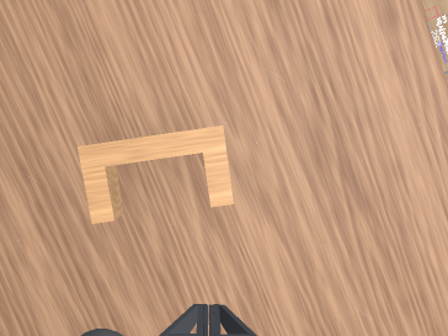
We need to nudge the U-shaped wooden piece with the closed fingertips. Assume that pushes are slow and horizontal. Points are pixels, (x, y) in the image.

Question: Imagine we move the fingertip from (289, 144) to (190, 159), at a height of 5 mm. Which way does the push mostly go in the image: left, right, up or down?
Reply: left

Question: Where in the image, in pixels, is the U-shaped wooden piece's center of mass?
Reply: (157, 163)

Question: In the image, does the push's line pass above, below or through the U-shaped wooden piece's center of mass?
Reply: Through it

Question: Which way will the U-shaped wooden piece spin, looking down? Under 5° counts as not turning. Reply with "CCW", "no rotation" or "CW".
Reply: no rotation
